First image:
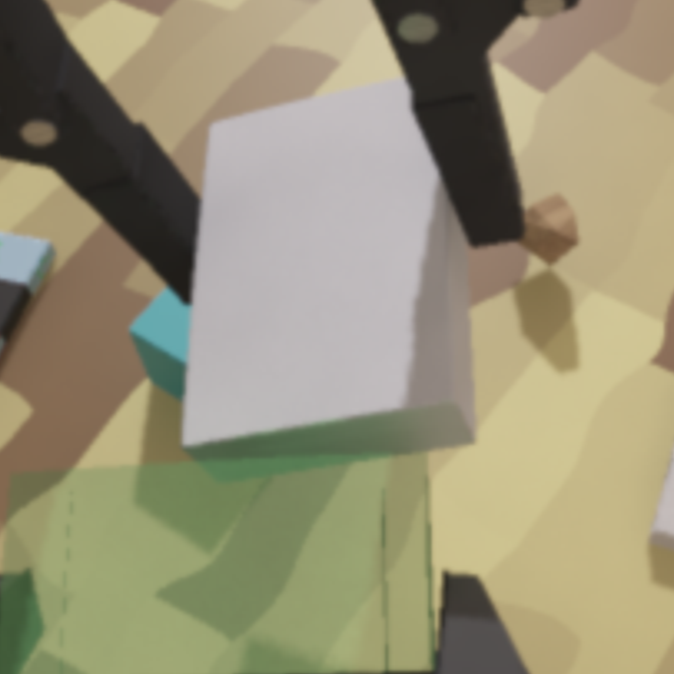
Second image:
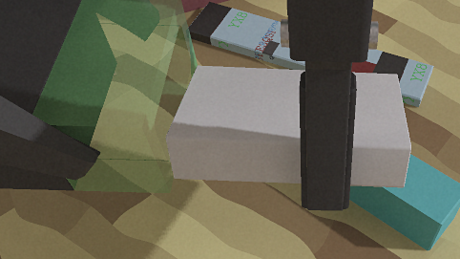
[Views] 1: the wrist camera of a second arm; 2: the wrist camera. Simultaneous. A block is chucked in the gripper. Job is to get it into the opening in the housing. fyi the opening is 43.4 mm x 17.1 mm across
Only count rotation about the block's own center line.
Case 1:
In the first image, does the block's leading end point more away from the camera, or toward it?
toward
